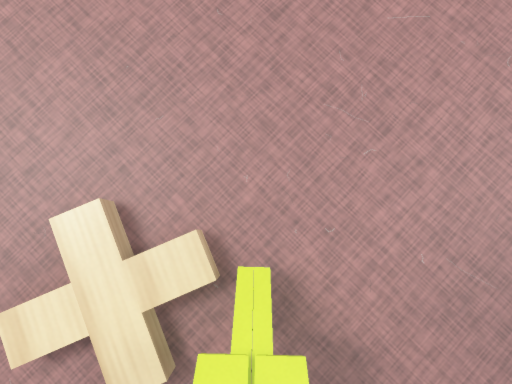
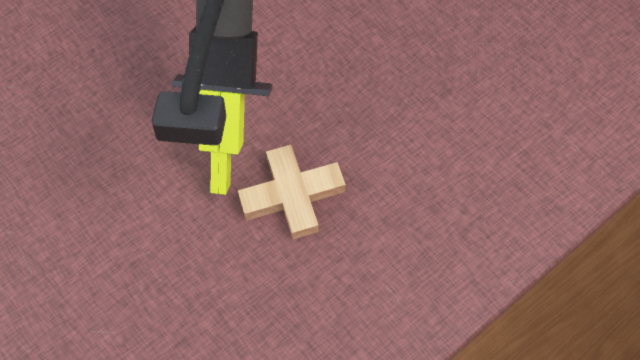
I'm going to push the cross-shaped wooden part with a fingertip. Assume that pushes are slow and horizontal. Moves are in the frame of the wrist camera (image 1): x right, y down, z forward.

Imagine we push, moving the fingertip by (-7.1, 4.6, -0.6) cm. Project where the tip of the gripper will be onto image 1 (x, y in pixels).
(101, 383)

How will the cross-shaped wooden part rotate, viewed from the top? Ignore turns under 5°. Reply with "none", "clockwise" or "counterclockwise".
clockwise

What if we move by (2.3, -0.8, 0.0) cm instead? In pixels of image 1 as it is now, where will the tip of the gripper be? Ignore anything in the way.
(301, 265)

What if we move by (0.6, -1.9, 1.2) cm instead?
(264, 237)
